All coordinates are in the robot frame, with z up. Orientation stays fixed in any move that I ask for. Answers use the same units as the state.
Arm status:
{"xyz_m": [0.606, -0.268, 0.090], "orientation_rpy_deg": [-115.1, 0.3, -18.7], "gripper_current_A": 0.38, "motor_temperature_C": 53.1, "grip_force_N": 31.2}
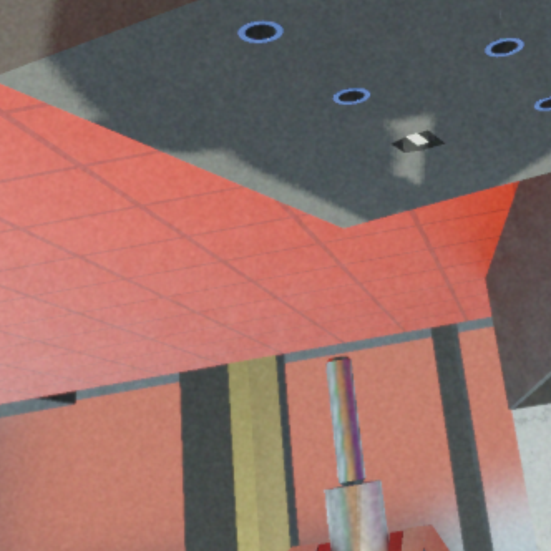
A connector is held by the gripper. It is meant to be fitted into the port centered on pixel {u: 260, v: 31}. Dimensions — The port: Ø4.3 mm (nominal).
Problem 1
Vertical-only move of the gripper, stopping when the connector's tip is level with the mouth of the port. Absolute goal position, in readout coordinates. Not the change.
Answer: [0.606, -0.268, 0.052]
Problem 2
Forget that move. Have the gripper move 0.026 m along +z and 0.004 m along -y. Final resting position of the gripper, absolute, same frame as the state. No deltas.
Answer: [0.606, -0.272, 0.116]
